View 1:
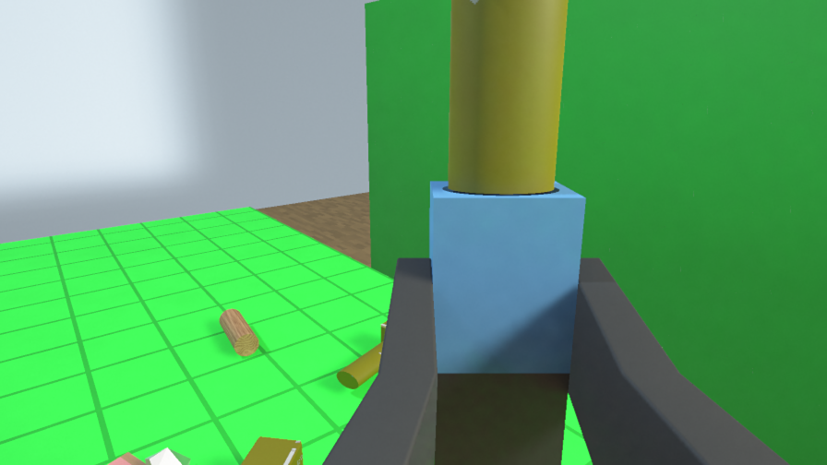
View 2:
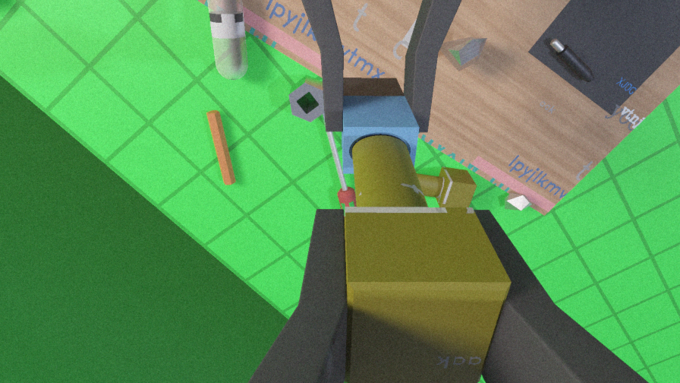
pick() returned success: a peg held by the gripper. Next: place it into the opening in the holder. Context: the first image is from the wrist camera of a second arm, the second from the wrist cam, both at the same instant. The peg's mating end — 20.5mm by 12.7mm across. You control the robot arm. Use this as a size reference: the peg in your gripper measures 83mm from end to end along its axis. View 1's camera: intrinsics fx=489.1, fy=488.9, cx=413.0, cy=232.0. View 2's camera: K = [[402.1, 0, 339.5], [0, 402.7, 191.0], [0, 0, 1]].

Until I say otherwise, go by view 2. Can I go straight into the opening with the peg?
Yes. It's lined up and straight, so guide it straight in.
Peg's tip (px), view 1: (500, 188)
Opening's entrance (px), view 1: (500, 188)
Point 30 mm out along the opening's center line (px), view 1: (508, 23)
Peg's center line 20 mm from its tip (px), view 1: (505, 80)
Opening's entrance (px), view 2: (379, 151)
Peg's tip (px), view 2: (379, 151)
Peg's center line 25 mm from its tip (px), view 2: (387, 186)
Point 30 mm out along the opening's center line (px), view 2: (389, 194)
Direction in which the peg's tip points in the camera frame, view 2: [-0.01, -0.52, 0.85]
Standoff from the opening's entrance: 0.01 cm
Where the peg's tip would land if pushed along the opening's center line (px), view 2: (379, 151)
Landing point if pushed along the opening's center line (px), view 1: (500, 188)
